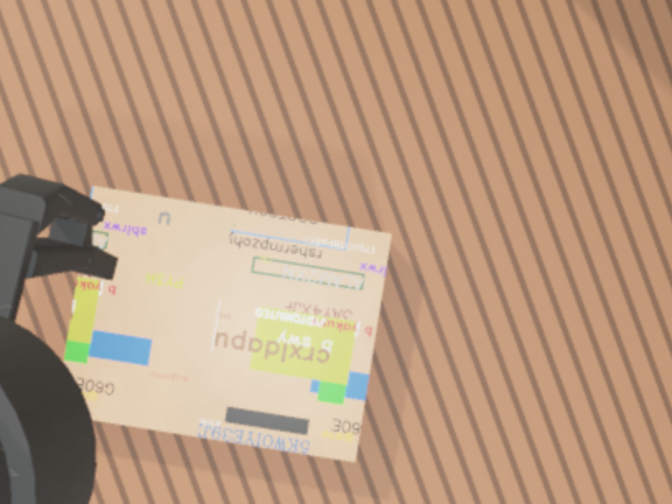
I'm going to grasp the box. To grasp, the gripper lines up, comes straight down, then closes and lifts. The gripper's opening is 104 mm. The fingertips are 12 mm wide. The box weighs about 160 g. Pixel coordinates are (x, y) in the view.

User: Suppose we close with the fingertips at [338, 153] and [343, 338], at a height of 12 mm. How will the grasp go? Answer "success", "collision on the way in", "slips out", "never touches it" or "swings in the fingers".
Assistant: collision on the way in
